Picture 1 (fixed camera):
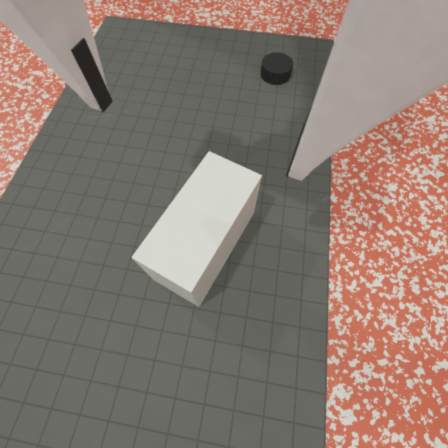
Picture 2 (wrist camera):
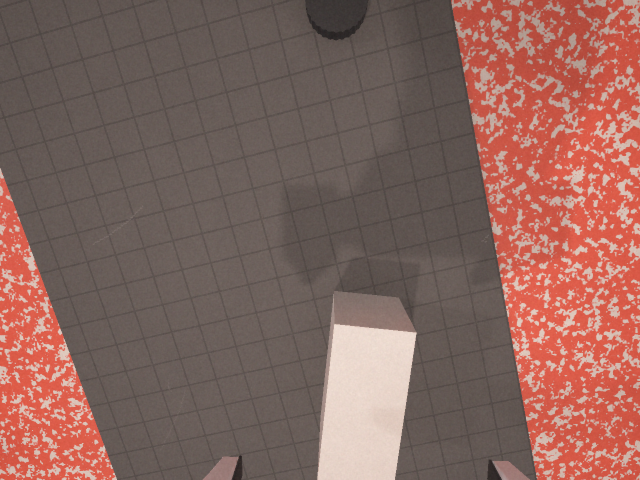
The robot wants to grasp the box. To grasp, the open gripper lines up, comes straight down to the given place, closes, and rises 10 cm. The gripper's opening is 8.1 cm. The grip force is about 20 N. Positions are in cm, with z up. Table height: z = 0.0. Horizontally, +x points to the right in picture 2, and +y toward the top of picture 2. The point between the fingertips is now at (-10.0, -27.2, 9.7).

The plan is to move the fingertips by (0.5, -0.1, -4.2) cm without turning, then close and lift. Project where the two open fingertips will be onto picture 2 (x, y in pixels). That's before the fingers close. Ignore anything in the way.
(274, 397) and (461, 399)

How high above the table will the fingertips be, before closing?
5.5 cm

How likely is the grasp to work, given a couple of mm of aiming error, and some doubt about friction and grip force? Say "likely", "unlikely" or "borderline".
unlikely

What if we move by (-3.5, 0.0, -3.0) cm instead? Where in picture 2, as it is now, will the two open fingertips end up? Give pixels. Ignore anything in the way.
(172, 411) and (371, 413)

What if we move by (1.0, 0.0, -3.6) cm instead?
(285, 404) and (480, 406)

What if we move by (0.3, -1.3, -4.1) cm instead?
(270, 423) and (456, 425)

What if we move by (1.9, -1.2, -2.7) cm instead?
(306, 445) and (509, 448)

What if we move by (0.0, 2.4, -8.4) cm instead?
(275, 309) and (430, 309)

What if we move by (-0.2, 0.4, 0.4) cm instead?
(233, 461) and (487, 465)

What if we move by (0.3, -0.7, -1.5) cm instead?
(260, 452) and (479, 456)
